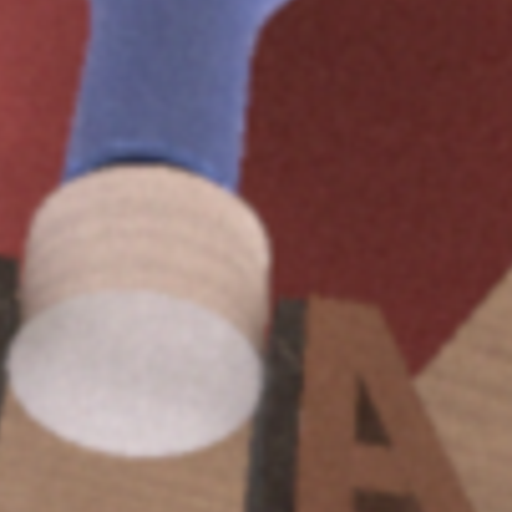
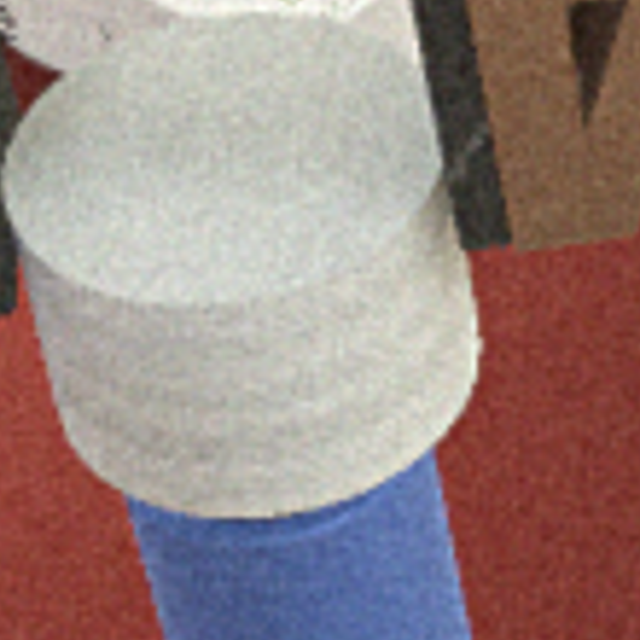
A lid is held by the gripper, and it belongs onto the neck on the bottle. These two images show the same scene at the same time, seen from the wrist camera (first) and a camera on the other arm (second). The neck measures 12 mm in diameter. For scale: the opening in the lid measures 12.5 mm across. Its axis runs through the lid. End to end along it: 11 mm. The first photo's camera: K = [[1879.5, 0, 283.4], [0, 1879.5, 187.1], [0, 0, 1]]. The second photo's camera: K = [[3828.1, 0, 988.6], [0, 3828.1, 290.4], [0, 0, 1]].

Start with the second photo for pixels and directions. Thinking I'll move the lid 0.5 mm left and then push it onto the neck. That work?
Yes. It's already straight, so go ahead.
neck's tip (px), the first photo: [146, 208]
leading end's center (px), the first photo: [149, 249]
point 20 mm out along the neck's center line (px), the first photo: [112, 437]
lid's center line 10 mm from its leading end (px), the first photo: [137, 363]
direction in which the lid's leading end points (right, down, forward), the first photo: [0.03, -0.69, 0.72]
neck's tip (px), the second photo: [269, 429]
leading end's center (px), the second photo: [270, 370]
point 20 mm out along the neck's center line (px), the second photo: [173, 32]
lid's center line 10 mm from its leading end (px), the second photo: [230, 176]
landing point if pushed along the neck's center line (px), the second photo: [285, 434]
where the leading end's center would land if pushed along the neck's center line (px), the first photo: [154, 213]
